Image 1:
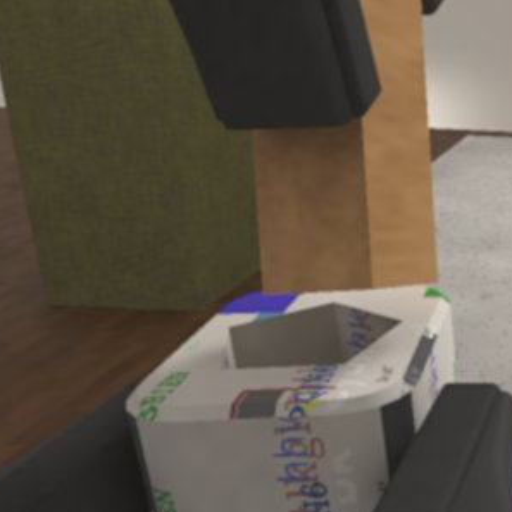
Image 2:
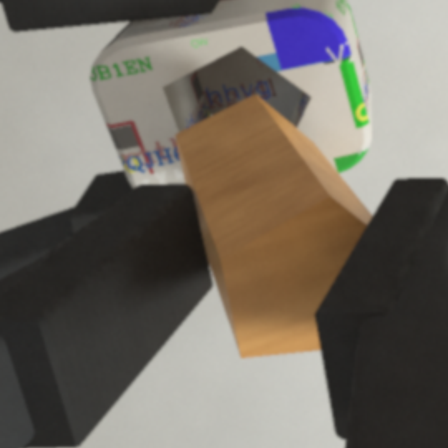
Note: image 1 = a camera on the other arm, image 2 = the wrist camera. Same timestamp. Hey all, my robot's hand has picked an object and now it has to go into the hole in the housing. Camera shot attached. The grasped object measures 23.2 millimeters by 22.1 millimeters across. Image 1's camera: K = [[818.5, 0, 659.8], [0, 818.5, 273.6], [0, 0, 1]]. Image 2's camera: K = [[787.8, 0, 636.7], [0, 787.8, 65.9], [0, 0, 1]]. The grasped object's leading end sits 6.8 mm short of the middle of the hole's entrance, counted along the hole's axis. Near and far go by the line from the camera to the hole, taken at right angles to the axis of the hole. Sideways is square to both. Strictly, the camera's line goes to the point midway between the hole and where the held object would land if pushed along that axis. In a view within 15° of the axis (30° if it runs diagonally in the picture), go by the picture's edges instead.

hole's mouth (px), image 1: (308, 334)
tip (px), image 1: (349, 288)
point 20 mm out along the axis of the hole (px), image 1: (287, 198)
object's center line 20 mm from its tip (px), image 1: (339, 146)
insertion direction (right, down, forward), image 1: [0.00, 0.95, 0.33]
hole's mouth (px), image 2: (238, 112)
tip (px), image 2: (243, 158)
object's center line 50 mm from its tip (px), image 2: (311, 279)
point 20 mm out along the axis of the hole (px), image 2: (220, 158)
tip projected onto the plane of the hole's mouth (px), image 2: (248, 142)
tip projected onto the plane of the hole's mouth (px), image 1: (354, 332)

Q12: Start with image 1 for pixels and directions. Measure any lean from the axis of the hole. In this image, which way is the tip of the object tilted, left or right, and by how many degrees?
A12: Left, 3.9 degrees

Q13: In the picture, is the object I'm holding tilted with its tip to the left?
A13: Yes

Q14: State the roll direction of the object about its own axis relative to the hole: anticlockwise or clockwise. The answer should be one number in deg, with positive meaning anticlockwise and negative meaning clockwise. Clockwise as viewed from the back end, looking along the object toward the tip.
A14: -6.5

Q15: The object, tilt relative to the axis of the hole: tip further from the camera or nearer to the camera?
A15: nearer

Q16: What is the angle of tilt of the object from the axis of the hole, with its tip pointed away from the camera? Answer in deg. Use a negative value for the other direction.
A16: -17.0

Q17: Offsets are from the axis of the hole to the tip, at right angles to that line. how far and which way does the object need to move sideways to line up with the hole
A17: 6.2 mm left

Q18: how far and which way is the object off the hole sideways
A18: 6.2 mm right

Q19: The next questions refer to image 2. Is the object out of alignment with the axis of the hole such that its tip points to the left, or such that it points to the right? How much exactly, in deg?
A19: left, 14.0°

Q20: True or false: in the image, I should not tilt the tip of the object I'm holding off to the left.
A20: True
